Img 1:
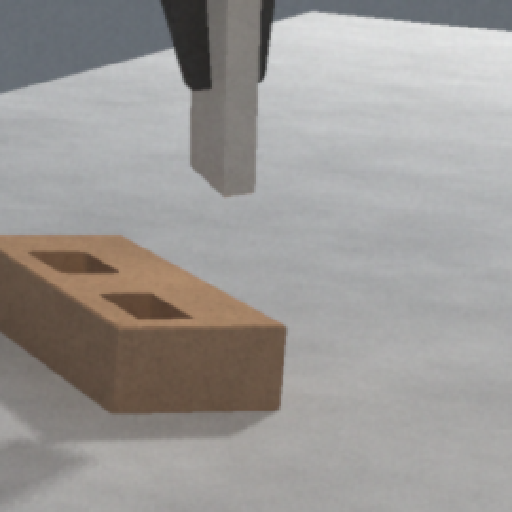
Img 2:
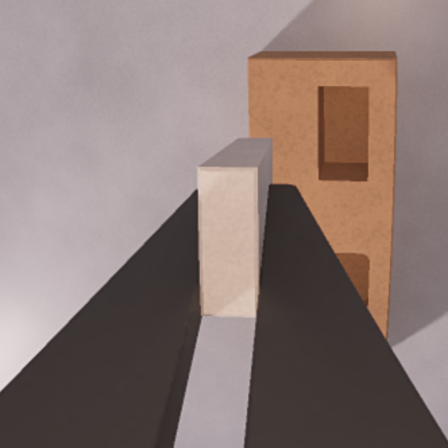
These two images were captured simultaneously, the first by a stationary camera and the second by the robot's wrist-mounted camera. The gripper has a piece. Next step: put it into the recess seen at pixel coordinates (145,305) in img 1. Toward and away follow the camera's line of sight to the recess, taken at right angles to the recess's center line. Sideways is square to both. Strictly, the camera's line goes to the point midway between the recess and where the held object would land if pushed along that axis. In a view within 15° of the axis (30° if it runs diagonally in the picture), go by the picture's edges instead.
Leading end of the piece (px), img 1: (221, 180)
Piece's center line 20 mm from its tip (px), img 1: (223, 103)
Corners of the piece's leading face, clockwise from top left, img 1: (192, 167), (219, 163), (252, 193), (224, 197)
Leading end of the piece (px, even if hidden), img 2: (255, 181)
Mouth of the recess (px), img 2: (343, 134)
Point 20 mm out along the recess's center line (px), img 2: (338, 153)
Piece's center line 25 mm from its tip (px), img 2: (248, 198)
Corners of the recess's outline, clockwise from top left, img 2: (317, 86), (369, 86), (367, 181), (318, 180)
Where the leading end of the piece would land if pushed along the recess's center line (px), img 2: (276, 150)
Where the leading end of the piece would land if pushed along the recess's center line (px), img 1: (211, 300)

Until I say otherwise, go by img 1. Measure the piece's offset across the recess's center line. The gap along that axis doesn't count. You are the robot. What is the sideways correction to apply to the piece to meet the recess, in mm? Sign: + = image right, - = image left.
-16 mm

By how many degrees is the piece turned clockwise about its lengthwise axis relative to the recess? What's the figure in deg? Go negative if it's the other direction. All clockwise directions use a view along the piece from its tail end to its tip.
0

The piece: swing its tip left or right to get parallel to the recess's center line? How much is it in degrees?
4° left

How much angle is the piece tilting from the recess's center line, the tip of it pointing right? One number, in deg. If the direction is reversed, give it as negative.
4

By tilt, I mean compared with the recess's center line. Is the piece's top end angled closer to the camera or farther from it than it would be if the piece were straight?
It's angled closer to the camera.

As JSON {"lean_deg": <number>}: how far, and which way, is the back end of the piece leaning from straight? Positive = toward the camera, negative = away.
{"lean_deg": 13}

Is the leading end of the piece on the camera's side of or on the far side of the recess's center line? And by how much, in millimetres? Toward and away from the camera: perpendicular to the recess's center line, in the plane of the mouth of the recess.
12 mm to the far side

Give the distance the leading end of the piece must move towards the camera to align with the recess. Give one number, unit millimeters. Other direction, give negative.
12
